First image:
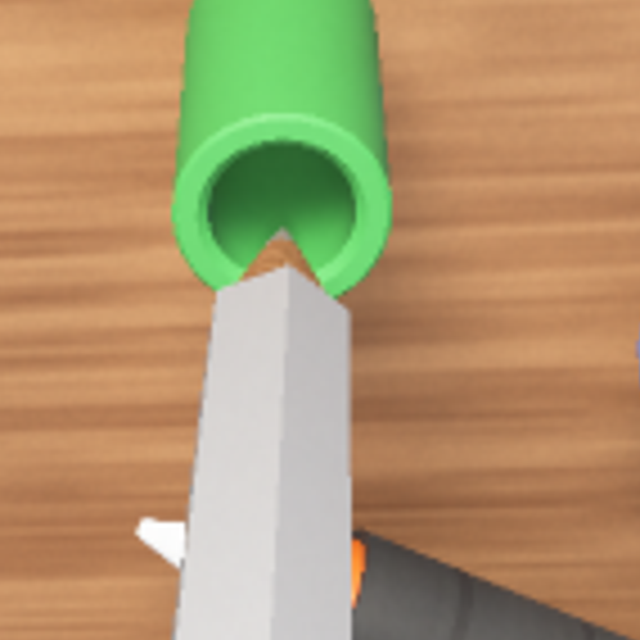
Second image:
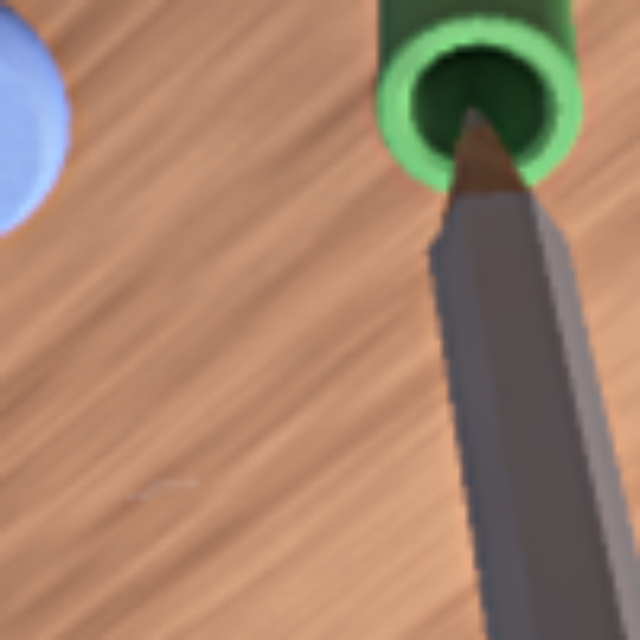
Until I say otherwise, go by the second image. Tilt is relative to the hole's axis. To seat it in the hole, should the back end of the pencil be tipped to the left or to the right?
left
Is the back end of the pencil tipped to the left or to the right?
right
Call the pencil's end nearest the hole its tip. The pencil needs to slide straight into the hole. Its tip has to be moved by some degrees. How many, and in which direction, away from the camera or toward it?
4 degrees, away from the camera.
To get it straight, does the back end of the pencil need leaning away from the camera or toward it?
Toward the camera
